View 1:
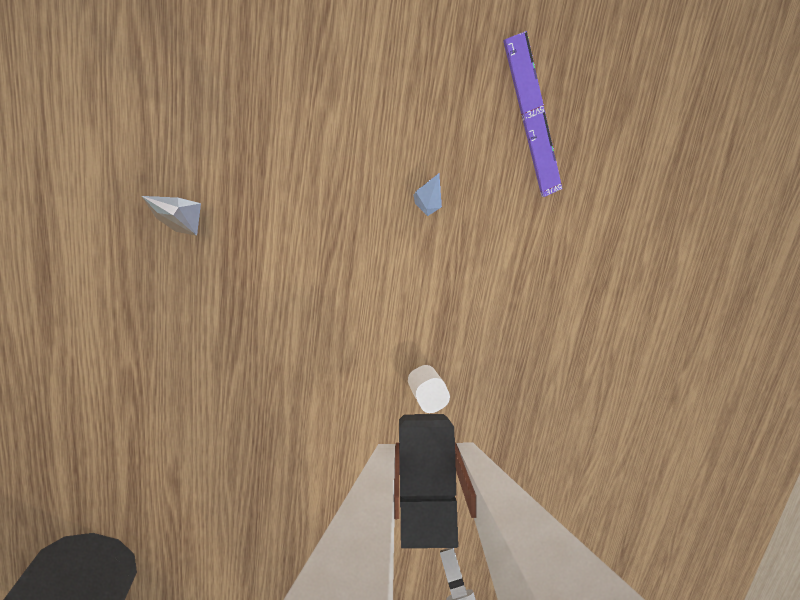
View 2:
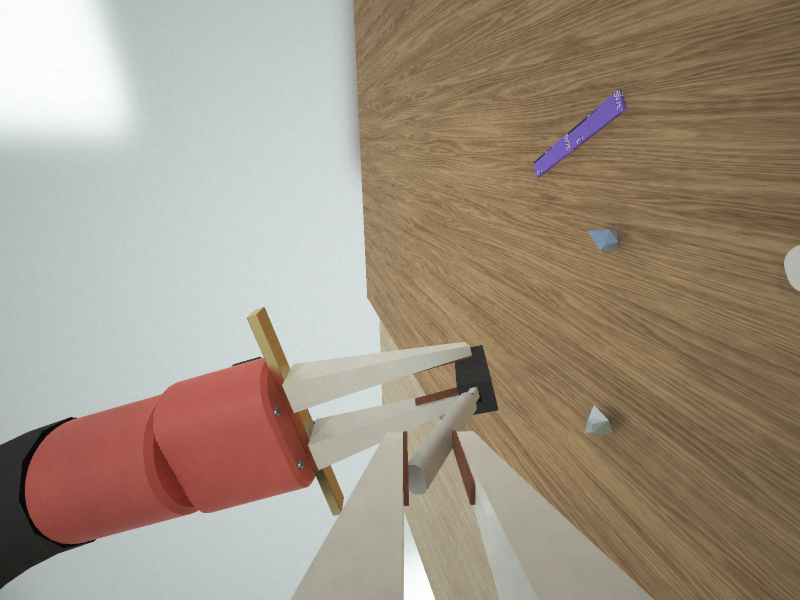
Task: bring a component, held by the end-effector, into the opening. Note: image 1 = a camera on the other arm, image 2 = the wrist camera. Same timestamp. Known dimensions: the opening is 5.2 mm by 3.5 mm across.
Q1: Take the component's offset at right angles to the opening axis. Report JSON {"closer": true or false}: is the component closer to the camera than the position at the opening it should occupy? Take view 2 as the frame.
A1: {"closer": true}
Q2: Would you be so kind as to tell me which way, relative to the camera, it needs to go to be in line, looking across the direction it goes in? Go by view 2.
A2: Away from the camera
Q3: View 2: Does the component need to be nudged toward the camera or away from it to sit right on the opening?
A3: Away from it
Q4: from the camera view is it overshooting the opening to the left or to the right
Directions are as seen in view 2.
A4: to the left
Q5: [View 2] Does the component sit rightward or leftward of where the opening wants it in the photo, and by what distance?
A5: Leftward, 0.7 mm
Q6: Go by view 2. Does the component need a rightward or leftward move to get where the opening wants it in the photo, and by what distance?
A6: Rightward, 0.7 mm
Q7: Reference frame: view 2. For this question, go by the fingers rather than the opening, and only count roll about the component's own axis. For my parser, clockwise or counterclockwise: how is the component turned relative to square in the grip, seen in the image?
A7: counterclockwise
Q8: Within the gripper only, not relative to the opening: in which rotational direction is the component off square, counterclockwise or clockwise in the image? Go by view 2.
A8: Counterclockwise
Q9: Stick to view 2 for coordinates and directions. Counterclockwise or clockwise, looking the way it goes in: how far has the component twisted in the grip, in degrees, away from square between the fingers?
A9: counterclockwise, 16 degrees
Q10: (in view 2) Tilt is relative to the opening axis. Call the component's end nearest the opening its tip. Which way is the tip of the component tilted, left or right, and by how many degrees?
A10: Right, 16 degrees
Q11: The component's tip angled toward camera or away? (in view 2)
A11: away
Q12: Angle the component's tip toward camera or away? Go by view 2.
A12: toward
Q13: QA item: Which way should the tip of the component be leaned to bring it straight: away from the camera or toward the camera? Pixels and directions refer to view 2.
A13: The tip should be leaned 15° toward the camera.
